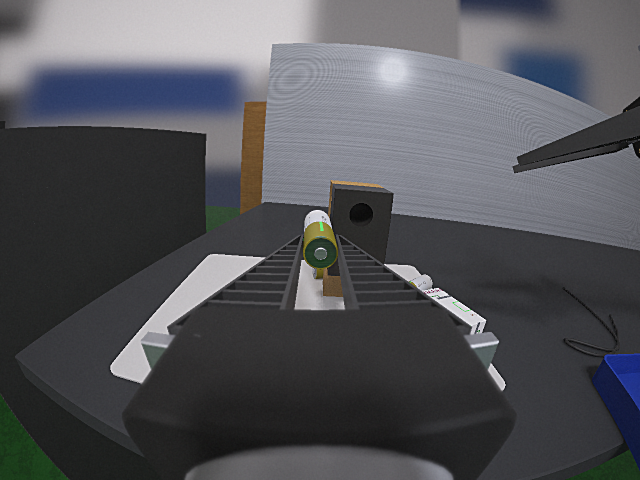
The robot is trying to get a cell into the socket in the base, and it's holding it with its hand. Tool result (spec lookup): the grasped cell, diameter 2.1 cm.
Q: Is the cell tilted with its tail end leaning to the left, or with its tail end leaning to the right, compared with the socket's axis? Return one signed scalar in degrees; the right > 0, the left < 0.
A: 2
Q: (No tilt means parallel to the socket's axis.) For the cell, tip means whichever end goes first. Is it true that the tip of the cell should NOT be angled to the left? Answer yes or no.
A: yes
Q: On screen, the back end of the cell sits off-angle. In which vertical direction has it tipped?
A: Down
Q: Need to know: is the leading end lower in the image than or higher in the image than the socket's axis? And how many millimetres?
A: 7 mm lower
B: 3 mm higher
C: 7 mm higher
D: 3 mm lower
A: D
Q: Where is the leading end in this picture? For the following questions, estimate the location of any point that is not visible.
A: (317, 222)
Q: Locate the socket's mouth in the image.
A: (361, 214)
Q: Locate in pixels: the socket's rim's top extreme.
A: (361, 203)
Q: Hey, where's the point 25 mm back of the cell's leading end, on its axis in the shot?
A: (318, 231)
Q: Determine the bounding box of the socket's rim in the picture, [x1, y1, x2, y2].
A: [349, 203, 373, 226]
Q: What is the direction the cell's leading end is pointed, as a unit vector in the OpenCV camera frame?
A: [-0.04, -0.32, 0.95]
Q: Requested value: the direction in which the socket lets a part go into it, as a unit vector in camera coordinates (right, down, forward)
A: [-0.01, -0.29, 0.96]
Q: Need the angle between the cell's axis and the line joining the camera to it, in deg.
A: 15
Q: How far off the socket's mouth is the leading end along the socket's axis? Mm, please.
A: Can't tell exactly from nearly end-on: about 6 to 32 mm. A side view would settle it.
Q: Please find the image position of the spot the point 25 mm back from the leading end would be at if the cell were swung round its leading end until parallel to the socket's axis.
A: (317, 230)
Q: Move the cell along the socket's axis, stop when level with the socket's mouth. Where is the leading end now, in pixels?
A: (317, 217)
